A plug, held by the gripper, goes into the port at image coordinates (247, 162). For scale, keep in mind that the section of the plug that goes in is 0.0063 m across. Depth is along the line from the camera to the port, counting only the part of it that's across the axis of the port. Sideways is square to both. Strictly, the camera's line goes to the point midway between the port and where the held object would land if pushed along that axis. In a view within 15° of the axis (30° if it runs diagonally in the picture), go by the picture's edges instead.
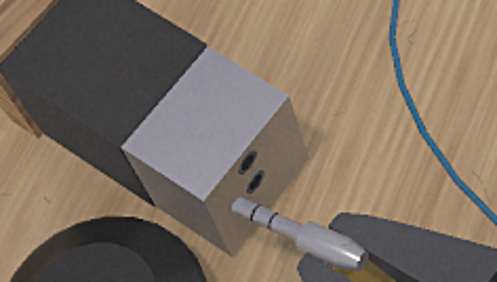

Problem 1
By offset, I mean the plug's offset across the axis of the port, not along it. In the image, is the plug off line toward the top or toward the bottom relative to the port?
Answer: Toward the bottom
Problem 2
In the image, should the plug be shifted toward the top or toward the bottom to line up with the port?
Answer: Toward the top
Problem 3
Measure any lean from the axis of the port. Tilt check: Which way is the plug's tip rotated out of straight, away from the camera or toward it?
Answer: The tip is rotated 8° away from the camera.
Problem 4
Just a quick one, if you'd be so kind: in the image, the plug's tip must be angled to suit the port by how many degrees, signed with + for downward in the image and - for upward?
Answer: -8°
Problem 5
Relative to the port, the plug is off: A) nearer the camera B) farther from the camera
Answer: A
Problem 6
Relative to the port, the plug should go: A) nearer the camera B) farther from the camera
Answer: B
